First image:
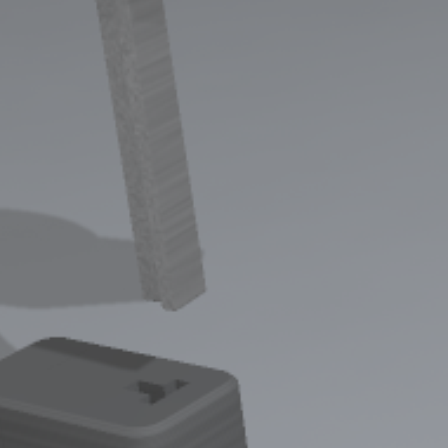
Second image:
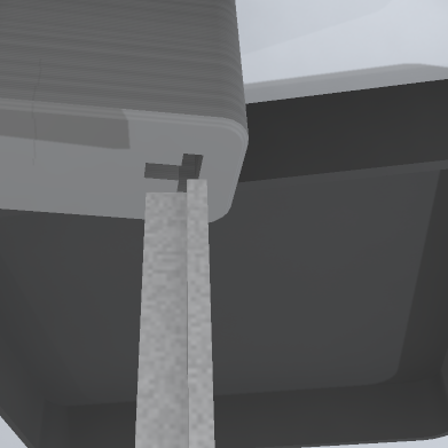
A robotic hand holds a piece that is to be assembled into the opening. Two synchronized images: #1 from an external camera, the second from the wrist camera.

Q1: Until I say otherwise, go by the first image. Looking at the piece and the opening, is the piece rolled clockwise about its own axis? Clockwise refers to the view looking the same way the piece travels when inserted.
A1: No
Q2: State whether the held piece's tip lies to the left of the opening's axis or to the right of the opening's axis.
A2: Right
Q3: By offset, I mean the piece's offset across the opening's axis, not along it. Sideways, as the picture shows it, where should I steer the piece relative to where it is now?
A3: Further left
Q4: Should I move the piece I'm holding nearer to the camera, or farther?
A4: I should move it nearer.
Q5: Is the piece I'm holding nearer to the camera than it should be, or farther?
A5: It's farther than it should be.
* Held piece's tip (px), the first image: x=170, y=300
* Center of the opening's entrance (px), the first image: x=150, y=388
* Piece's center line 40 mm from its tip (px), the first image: x=129, y=39
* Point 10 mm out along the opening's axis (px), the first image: x=141, y=325
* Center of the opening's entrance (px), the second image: x=172, y=172
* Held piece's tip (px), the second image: x=176, y=197
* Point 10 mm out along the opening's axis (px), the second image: x=172, y=224
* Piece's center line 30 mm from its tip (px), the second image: x=174, y=411
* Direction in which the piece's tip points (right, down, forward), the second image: [0.01, -0.80, 0.61]
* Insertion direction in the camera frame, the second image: [0.00, -0.80, 0.61]
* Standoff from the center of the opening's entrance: 11 mm
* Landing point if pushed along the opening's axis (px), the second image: x=175, y=137
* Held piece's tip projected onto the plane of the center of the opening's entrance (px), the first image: x=180, y=370
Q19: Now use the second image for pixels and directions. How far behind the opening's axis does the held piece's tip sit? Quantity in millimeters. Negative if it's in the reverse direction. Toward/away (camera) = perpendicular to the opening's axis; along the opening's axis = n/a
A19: -7
